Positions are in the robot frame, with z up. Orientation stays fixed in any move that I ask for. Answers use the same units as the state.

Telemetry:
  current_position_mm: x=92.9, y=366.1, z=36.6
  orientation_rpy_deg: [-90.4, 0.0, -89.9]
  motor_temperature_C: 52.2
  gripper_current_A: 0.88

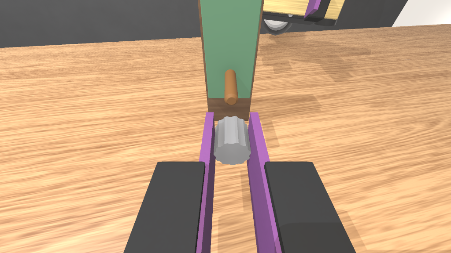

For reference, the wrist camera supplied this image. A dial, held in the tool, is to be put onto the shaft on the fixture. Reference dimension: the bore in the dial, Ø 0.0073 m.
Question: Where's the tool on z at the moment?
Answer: 36.6 mm
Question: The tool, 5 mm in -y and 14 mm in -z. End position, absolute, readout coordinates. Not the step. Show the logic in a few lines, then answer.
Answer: Now at x=92.9, y=366.1, z=36.6
Move by x=0.0, y=-5.0, z=-14.0
x: 92.9 + 0.0 = 92.9
y: 366.1 - 5.0 = 361.1
z: 36.6 - 14.0 = 22.6
Final answer: x=92.9, y=361.1, z=22.6
